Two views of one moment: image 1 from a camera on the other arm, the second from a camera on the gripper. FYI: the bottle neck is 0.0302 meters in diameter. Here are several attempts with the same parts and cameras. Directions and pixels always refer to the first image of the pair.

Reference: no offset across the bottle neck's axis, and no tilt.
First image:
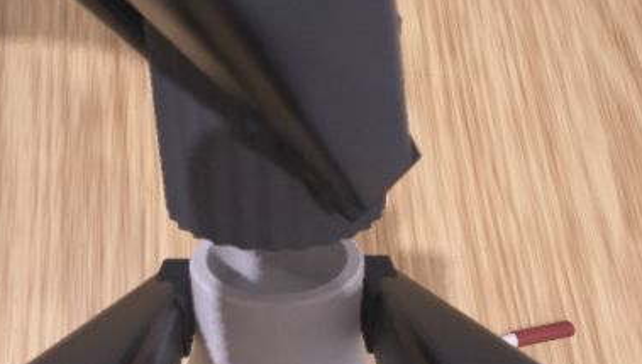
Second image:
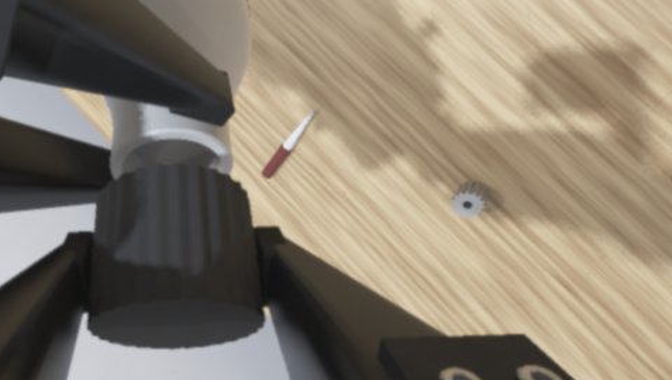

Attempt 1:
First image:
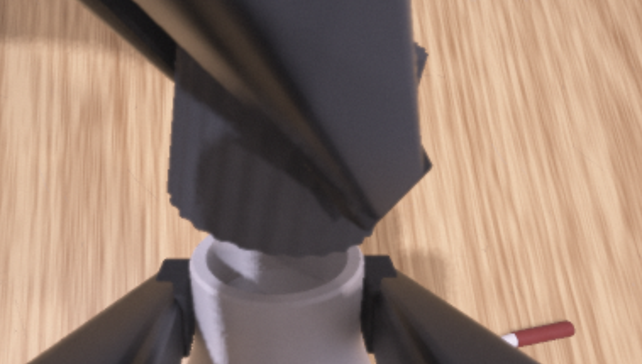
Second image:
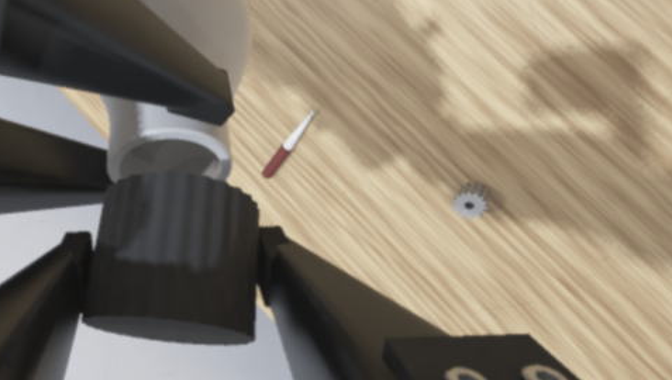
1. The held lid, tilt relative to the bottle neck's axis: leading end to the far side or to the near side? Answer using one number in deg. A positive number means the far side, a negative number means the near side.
3

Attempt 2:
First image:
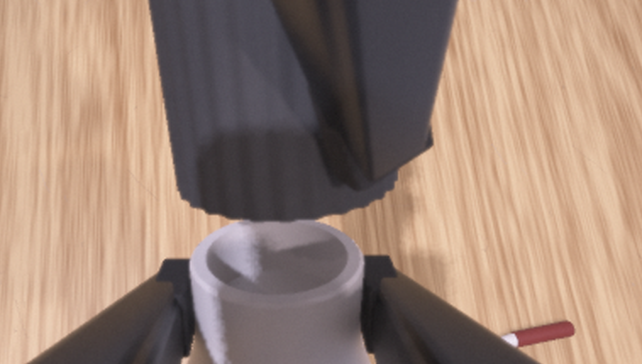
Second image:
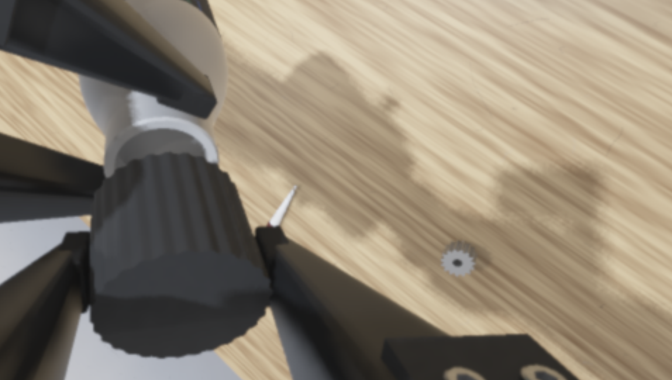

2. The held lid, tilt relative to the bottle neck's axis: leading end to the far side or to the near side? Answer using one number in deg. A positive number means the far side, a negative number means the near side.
-2

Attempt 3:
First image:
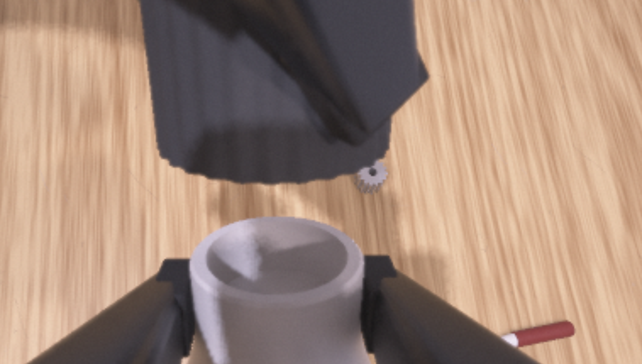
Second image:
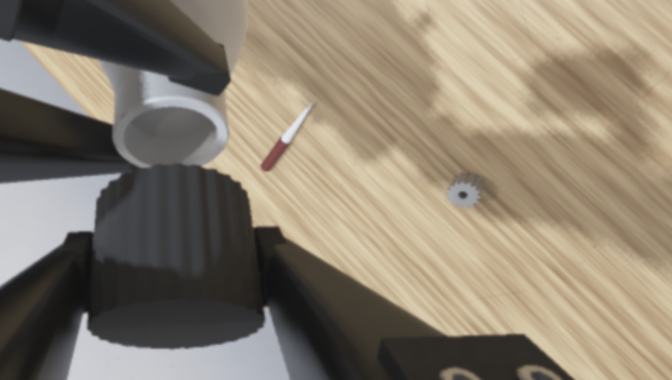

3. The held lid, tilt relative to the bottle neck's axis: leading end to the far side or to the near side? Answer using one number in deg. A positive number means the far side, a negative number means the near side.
0

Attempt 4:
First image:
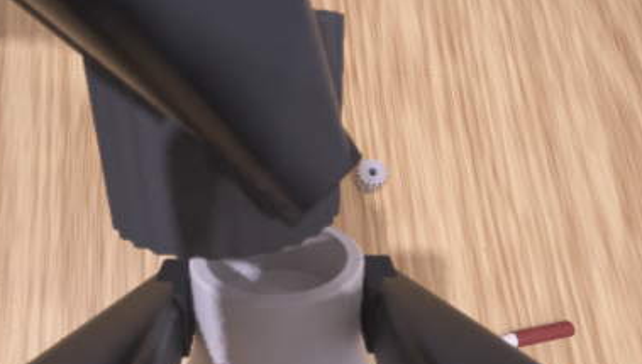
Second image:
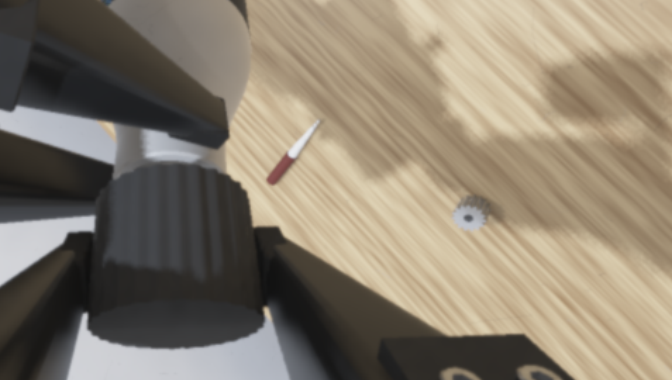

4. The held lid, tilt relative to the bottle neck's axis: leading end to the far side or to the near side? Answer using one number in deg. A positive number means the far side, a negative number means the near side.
-2

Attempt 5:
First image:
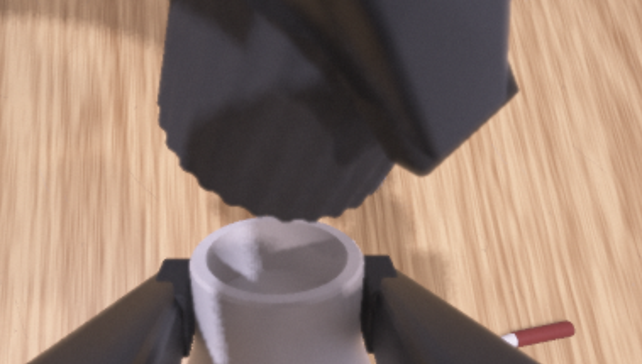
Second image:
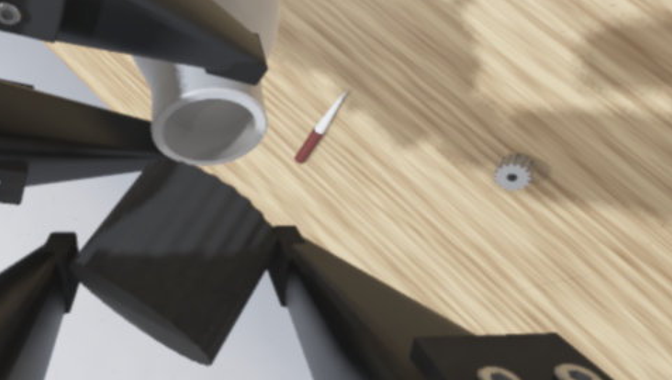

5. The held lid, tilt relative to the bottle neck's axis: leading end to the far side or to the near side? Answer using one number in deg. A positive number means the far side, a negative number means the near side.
31
